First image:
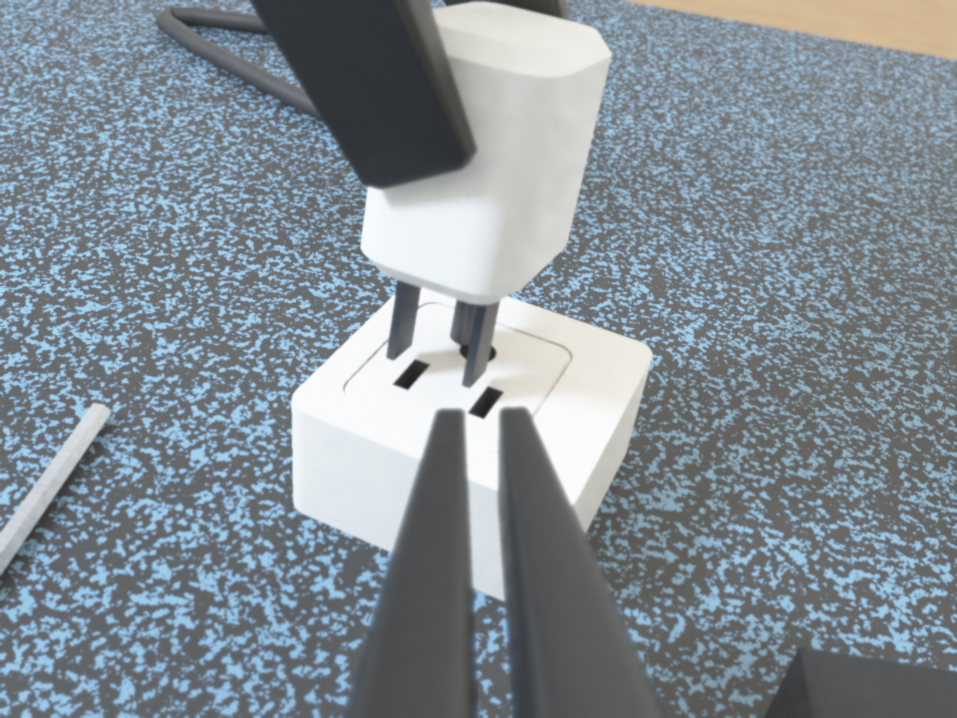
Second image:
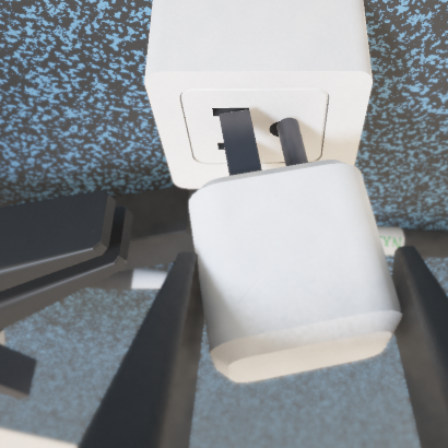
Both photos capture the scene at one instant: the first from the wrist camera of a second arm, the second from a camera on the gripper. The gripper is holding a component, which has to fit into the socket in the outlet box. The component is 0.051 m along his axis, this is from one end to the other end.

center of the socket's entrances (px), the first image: [462, 370]
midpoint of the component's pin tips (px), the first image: [448, 354]
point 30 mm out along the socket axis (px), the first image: [483, 200]
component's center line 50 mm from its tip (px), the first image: [509, 28]
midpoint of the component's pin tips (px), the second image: [260, 127]
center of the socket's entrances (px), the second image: [256, 129]
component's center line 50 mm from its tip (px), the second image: [309, 354]
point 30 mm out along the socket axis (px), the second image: [256, 255]
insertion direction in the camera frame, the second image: [-0.03, -0.89, 0.45]
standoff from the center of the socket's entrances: 0.001 m
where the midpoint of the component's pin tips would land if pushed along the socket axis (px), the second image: [260, 121]
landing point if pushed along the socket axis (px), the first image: [448, 361]
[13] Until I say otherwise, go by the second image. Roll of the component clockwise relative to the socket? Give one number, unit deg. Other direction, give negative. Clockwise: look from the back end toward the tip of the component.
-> -1
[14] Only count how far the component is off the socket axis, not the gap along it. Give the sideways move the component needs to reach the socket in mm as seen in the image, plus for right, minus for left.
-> -1 mm
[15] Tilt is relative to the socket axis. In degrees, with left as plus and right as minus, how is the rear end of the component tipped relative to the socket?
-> -10°
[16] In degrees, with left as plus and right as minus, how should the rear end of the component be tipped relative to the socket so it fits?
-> +10°
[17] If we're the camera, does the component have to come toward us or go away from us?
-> away from us
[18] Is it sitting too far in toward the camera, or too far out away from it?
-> Too far in toward the camera
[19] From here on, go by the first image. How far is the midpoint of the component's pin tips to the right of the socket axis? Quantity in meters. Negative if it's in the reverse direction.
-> -0.002
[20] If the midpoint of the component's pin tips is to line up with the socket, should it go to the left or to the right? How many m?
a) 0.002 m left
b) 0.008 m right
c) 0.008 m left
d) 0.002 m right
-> d
